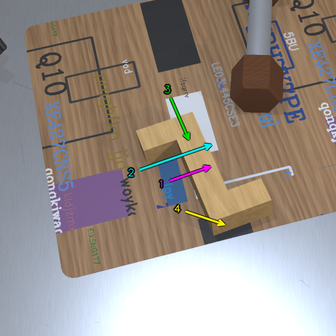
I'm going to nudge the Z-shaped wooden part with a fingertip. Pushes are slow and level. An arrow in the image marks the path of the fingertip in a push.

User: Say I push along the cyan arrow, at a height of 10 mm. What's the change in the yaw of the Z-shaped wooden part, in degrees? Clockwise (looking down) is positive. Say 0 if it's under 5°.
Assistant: 34

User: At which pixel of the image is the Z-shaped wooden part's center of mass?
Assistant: [202, 172]

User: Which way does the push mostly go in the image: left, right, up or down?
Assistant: right

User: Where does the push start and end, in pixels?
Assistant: From [140, 169] to [210, 145]
